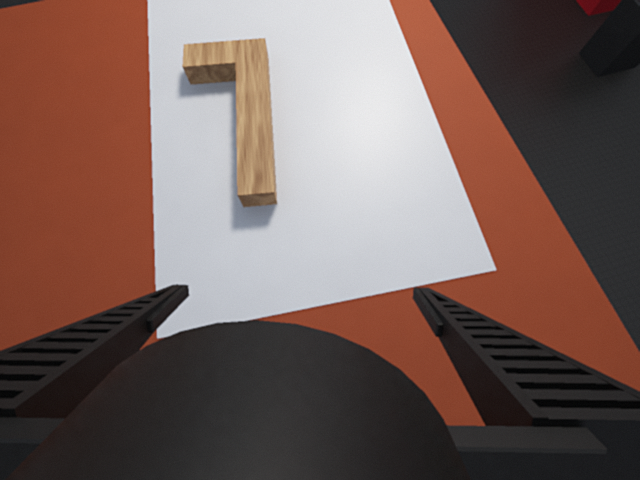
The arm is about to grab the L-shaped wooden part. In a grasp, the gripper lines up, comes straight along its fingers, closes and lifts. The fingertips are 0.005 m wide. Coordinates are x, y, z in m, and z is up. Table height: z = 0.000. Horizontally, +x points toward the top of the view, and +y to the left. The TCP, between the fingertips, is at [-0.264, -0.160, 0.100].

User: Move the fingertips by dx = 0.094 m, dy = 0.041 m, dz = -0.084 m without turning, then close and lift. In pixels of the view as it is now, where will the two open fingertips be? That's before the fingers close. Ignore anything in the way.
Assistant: [193, 193] and [320, 194]

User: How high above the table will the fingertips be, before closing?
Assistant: 0.016 m

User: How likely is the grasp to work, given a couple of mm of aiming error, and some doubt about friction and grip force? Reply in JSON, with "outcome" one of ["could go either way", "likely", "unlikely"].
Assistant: {"outcome": "could go either way"}

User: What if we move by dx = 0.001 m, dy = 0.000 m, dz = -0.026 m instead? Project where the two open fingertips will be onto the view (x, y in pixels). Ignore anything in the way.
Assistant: [209, 299] and [400, 301]

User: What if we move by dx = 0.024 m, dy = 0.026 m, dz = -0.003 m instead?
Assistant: [143, 240] and [350, 243]

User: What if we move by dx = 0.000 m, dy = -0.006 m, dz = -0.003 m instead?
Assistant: [204, 291] and [423, 294]

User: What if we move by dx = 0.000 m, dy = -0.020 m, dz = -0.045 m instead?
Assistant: [253, 307] and [428, 309]

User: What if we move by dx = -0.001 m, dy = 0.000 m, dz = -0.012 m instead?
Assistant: [198, 298] and [406, 301]

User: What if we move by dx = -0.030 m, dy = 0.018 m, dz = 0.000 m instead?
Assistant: [136, 362] and [376, 366]

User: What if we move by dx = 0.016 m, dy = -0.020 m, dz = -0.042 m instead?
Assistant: [255, 278] and [427, 280]
